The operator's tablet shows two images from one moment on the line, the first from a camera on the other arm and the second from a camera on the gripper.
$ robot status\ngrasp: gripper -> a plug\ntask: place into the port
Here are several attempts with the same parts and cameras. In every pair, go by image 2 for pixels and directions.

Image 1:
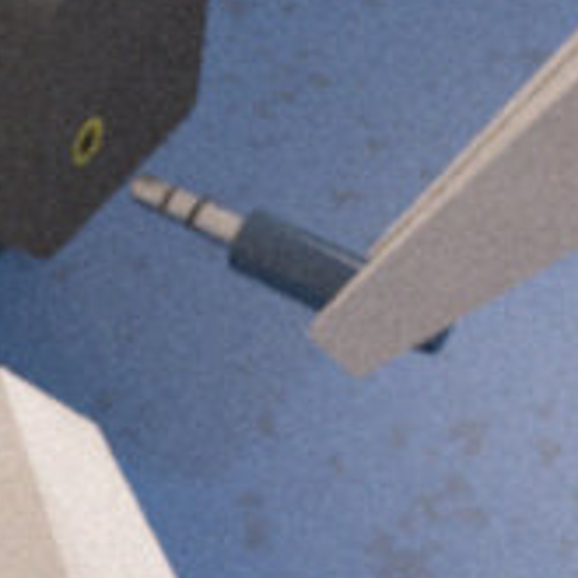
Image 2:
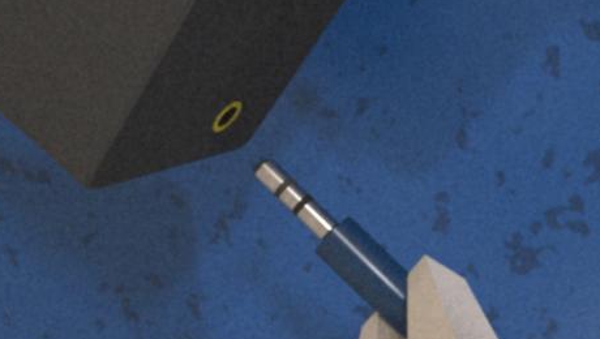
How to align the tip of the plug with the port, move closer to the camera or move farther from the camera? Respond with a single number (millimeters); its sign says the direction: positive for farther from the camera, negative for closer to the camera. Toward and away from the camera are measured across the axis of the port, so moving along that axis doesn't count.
-1
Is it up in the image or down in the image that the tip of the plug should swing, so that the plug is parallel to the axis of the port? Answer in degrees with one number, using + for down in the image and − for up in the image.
2
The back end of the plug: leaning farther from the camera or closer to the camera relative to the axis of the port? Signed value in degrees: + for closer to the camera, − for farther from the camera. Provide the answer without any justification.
0

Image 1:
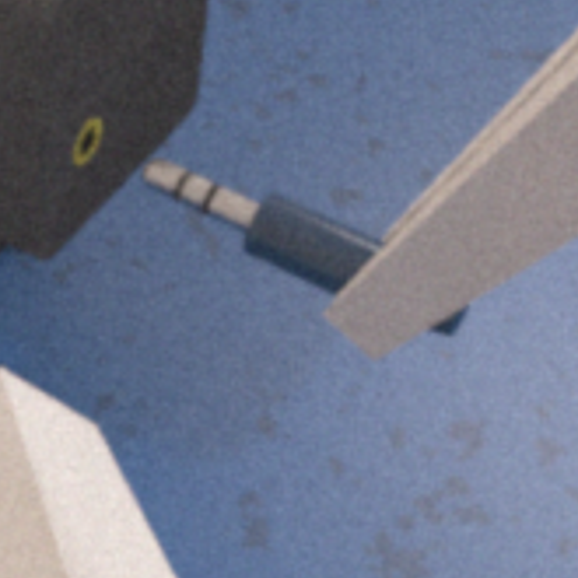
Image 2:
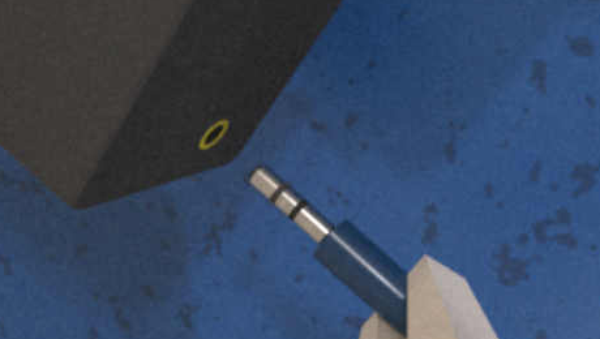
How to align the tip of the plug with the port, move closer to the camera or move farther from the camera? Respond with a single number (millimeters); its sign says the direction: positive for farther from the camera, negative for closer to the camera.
0
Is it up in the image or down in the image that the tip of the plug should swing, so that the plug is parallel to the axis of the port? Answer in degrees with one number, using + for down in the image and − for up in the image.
0
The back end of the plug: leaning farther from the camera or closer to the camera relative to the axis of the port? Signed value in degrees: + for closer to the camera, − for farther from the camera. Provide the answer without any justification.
0
